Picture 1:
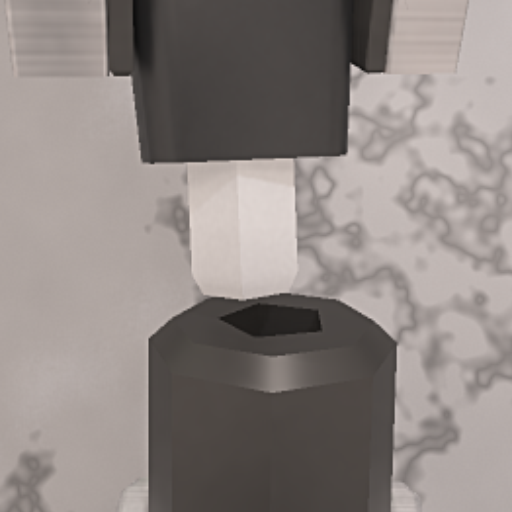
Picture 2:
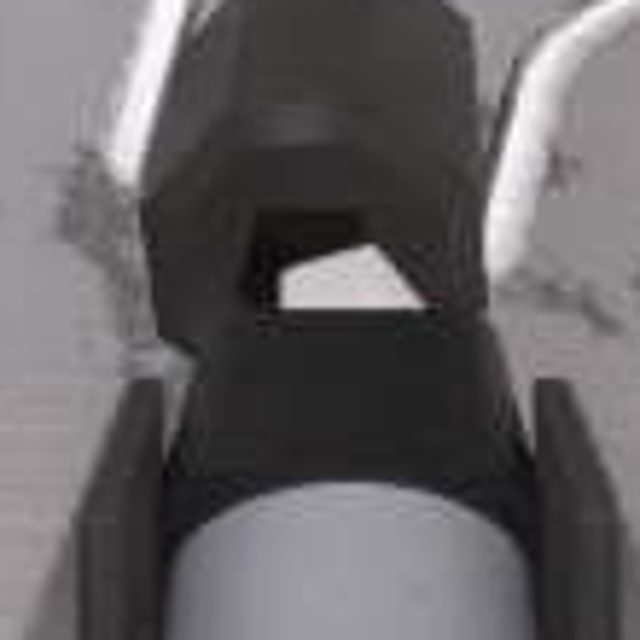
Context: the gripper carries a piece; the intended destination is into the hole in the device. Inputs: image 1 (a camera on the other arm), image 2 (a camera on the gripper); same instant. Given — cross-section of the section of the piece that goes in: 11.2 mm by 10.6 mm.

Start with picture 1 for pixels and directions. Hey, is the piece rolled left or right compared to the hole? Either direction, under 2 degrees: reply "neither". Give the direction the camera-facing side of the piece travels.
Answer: Right

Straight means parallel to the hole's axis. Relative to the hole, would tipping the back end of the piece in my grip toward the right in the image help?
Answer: Yes

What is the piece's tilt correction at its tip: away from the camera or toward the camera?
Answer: The tip needs 4° away from the camera.

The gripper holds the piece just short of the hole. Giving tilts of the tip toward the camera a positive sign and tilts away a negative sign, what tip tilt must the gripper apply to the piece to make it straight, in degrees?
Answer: -4°
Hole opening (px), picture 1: x=274, y=319
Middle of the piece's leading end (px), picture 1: x=247, y=290
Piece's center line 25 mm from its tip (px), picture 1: x=237, y=58
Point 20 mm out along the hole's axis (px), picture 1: x=277, y=135
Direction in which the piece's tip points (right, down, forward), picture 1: [0.04, 1.00, 0.03]
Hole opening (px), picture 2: x=311, y=272
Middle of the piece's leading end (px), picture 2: x=349, y=299
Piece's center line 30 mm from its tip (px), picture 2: x=349, y=541
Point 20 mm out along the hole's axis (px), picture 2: x=296, y=397
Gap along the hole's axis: 0.3 cm
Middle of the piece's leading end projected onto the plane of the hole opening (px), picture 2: x=351, y=281
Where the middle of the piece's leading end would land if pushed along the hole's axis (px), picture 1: x=246, y=319
